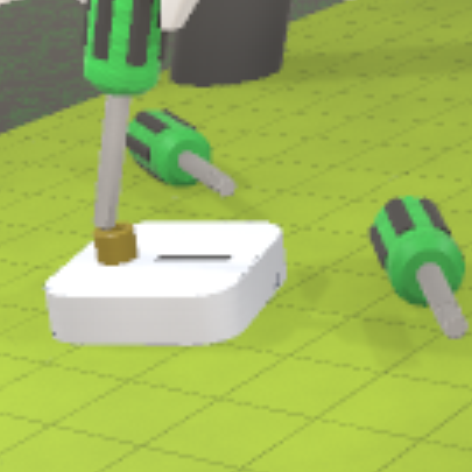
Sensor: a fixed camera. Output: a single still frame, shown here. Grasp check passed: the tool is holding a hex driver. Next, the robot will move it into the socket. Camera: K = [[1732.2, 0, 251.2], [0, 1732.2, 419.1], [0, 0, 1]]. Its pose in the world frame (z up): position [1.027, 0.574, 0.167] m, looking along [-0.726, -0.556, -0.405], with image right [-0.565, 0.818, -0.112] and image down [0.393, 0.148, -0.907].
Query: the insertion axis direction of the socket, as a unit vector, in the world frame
[0.00, 0.00, -1.00]

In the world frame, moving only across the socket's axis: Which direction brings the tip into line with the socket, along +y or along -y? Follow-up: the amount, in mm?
2 mm +y

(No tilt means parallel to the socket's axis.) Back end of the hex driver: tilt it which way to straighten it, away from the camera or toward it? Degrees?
Away from the camera, 7°

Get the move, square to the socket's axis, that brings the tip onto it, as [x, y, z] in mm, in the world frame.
[-0.9, 2.4, 0.0]

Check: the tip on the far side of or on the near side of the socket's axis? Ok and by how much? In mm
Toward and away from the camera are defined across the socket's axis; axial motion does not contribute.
Hard to tell from this view: probably between 9 mm to the near side and 6 mm to the far side. I'd look again from closer, or from another side.

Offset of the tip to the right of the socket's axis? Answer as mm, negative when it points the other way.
-2

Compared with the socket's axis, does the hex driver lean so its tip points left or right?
left
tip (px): (104, 225)
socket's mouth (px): (113, 228)
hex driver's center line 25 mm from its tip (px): (113, 141)
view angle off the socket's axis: 73 degrees
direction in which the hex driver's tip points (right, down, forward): [-0.14, 0.87, 0.48]
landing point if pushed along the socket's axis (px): (104, 228)
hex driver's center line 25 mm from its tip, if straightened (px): (90, 138)
